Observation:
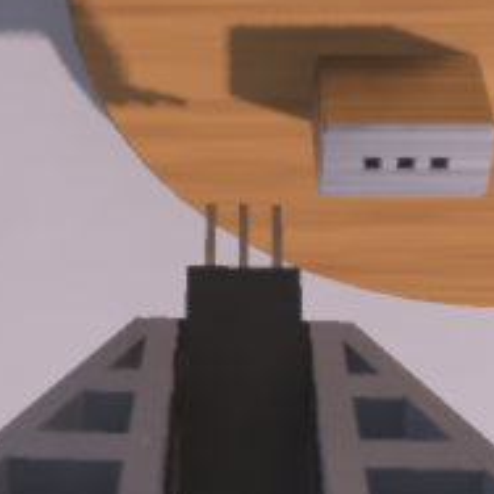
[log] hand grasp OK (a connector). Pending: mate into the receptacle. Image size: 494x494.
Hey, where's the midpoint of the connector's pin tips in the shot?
(243, 207)
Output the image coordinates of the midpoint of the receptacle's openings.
(405, 164)
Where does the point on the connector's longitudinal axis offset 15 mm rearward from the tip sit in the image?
(243, 339)
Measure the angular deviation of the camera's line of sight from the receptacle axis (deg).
50°
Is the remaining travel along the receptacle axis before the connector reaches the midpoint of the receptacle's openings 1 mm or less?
yes
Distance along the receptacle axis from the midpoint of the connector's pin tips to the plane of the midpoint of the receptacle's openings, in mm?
0.3 mm
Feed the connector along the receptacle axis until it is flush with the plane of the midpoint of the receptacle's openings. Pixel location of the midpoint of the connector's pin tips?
(243, 205)
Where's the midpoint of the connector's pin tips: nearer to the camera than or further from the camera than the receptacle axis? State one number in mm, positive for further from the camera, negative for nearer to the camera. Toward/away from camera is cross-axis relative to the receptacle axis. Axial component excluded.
4.7
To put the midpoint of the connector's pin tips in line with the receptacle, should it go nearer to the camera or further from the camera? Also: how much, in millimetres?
nearer, 4.7 mm
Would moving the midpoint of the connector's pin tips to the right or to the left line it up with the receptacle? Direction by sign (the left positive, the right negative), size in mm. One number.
-17.5
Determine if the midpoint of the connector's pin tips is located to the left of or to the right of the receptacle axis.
left
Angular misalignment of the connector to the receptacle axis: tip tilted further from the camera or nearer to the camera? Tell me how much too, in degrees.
nearer, 5°
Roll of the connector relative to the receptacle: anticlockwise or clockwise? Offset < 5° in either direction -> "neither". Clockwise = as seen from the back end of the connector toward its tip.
neither
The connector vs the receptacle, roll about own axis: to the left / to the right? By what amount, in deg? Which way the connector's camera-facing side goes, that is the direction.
0°
